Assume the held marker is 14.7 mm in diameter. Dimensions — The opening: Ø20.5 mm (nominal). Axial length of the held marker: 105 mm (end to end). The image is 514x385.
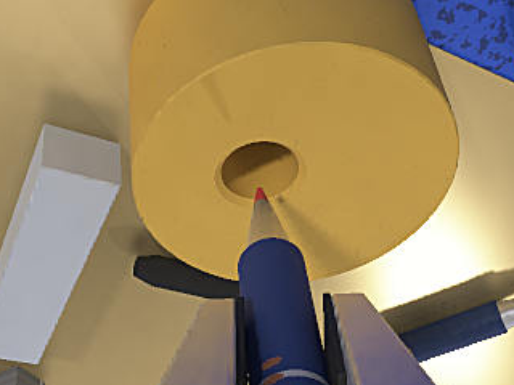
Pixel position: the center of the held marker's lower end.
(259, 189)
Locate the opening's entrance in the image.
(260, 176)
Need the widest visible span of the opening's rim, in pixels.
79 px
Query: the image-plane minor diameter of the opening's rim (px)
57 px
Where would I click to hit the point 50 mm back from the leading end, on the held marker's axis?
(277, 306)
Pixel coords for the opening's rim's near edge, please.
(256, 146)
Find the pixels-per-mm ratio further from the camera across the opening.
2.8
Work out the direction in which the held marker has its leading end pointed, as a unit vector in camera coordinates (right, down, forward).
[-0.09, -0.61, 0.79]
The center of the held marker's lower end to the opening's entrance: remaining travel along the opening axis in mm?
8 mm
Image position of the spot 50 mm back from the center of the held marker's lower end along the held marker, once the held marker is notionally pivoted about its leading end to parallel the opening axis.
(284, 355)
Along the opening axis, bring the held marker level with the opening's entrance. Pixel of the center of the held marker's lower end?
(256, 167)
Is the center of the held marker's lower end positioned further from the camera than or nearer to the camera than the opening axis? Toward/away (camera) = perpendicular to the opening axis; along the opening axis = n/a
nearer
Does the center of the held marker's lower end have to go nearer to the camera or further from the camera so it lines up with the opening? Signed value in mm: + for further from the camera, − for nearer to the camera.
3
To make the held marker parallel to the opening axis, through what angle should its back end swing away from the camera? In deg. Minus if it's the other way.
17
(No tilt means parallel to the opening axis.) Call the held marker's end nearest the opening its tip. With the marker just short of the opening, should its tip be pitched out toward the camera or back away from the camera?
Out toward the camera
